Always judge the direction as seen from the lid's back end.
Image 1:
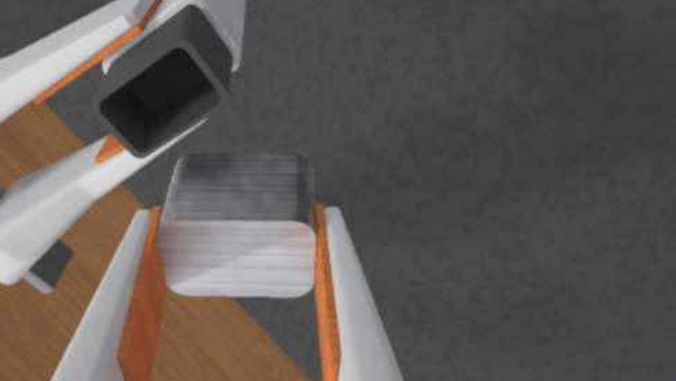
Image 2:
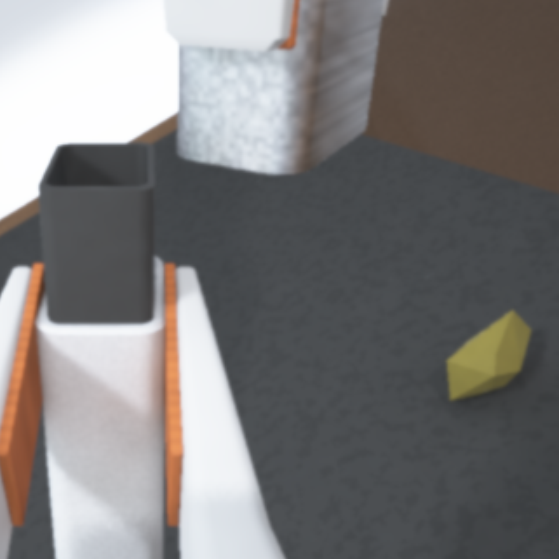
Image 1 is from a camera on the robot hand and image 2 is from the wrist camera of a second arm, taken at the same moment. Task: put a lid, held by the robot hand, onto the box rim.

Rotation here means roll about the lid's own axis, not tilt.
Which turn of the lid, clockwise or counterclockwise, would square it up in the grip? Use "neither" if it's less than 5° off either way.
neither
